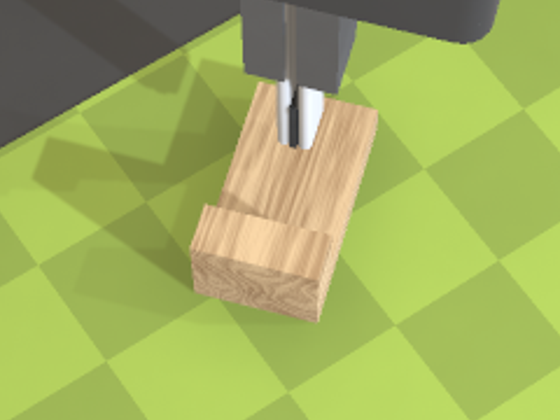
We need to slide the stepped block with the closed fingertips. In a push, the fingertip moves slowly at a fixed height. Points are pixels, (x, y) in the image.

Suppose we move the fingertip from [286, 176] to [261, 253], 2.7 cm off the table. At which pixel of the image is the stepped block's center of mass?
[281, 214]

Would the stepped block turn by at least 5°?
No.
